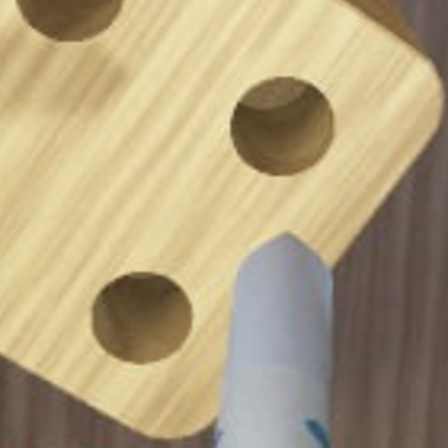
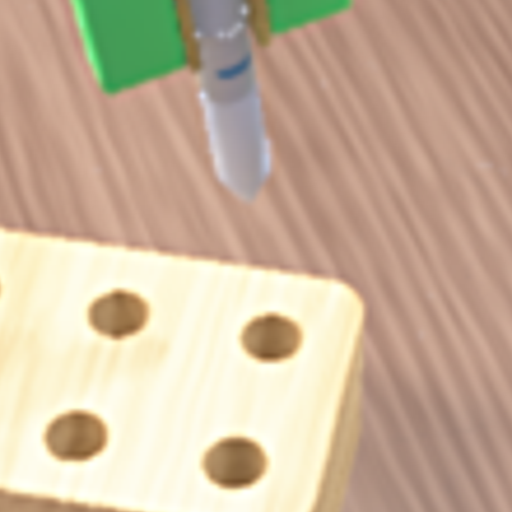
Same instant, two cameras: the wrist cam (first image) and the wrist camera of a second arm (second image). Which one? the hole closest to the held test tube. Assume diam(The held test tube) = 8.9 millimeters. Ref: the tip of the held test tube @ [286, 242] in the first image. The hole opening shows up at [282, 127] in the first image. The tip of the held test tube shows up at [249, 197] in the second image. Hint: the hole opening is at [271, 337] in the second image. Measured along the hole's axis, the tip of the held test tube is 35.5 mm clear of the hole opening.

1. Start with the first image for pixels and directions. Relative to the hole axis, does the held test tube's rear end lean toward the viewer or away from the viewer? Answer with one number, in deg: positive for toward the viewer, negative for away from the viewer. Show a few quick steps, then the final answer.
Tip at [286, 242]
30 mm back along its center line: [273, 424]
If it were straight, that would be at [321, 392]
The difference has a component of 22.0 px away from the viewer
At about 11.14 px/mm, that's 22.0 / 11.14 = 2.0 mm
Its rear end leans asin(2.0 / 30) = 4° that way, so its tip points toward the viewer
Final answer: -4

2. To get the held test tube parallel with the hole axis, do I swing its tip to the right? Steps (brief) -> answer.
Tip at [286, 242]
30 mm back along its center line: [273, 424]
If it were straight, that would be at [321, 392]
The difference has a component of 54.1 px to the left
At about 12.63 px/mm, that's 54.1 / 12.63 = 4.3 mm
Its rear end leans asin(4.3 / 30) = 8° that way, so its tip points to the right
Final answer: No

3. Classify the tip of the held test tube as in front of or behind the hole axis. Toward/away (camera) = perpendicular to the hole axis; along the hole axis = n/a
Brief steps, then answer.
The first image: tip at [286, 242], hole at [282, 127]
The second image: tip at [249, 197], hole at [271, 337]
Let g be the gap along the axis, d the offset away from the first image's camera, and s the offset to the right in the first image
s ≈ -2.5 mm
In the first image it looks 10.8 mm out along the axis: 0.34 g + 0.94 d + 0.02 s = 10.8
In the second image it looks 23.1 mm out along the axis: 0.66 g - 0.62 d + 0.42 s = 23.1
Solving: g = 35.4 mm, d = -1.3 mm
Final answer: In front
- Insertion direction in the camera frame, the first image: [-0.09, -0.33, 0.94]
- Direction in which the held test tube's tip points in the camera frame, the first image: [0.03, -0.42, 0.91]
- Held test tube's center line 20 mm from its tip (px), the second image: [234, 117]
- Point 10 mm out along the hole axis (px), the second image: [269, 300]
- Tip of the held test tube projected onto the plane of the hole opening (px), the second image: [256, 340]
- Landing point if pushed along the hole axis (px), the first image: [259, 122]
